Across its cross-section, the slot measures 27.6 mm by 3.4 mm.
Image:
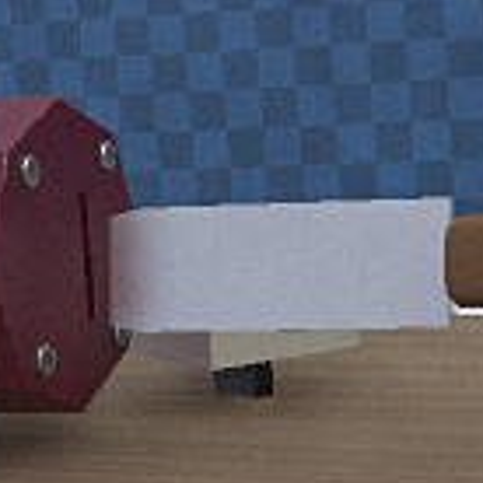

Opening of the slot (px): (87, 256)
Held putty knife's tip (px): (111, 271)
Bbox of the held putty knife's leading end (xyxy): [109, 217, 112, 325]
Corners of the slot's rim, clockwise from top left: (79, 193), (86, 192), (96, 318), (89, 321)
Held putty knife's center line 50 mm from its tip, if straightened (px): (332, 266)
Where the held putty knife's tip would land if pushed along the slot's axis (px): (72, 271)
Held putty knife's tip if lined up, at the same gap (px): (126, 255)

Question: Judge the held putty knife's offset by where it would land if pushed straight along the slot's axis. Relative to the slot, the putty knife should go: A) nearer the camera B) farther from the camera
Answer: B

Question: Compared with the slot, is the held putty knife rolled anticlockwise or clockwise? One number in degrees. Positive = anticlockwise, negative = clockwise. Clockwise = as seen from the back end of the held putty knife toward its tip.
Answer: -12

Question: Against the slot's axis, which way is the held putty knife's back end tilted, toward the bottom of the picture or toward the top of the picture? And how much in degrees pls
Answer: 0°

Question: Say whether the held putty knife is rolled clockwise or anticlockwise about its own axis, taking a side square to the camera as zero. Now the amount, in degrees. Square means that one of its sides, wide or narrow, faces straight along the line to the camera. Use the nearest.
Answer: Clockwise, 5°

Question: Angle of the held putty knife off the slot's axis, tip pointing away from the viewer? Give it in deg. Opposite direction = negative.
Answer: -2
